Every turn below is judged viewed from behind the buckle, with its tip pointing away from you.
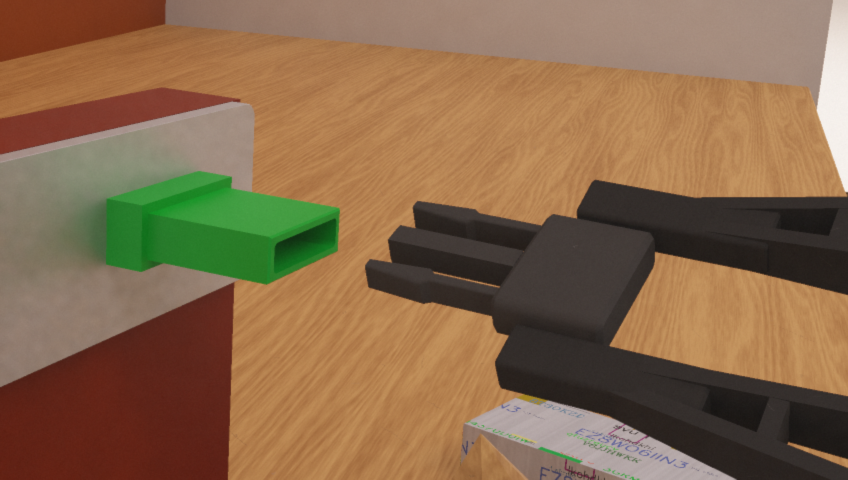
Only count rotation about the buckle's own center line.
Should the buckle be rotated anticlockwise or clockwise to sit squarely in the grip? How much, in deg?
8° anticlockwise
